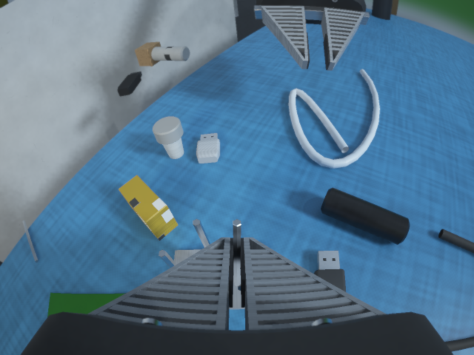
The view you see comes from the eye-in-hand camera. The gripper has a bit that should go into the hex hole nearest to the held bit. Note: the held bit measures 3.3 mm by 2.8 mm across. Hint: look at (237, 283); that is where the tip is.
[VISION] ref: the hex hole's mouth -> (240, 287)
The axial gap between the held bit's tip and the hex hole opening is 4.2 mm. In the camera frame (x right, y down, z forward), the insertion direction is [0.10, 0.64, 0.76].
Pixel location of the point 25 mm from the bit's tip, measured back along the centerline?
(237, 262)
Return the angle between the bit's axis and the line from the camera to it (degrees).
23
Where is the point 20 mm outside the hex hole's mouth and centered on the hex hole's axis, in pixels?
(237, 277)
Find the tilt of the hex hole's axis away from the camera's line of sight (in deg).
16
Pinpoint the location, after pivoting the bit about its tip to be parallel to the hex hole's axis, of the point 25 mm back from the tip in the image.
(231, 268)
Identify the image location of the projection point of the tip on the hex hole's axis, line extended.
(240, 285)
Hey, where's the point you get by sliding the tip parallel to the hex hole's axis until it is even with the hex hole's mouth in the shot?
(237, 285)
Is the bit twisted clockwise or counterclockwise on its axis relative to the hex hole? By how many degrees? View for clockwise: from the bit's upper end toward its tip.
Hard to tell from this view: probably between 28° clockwise and 13° counterclockwise. I'd look again from closer, or from another side.
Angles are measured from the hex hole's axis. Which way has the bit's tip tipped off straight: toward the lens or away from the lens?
Toward the lens, by 5°.
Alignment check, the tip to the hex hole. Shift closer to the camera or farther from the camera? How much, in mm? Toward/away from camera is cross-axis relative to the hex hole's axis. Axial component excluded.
1.5 mm closer
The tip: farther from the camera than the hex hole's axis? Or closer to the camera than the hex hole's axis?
farther
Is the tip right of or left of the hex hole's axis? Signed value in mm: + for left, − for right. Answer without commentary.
1.2
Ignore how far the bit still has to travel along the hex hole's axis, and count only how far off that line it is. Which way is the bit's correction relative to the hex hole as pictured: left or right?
Right
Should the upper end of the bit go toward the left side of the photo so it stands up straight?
Yes
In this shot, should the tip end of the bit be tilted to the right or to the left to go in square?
It should be tilted to the right.
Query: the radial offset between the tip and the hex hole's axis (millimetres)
1.9
